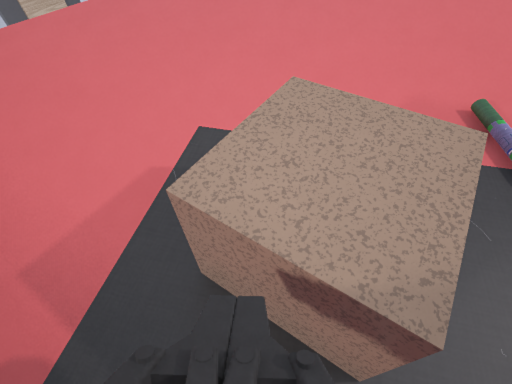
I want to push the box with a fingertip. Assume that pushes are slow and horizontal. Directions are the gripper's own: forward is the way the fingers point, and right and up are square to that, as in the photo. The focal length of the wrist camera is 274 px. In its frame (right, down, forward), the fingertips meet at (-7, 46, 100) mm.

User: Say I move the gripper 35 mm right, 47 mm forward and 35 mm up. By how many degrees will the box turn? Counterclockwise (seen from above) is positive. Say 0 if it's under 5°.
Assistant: 0
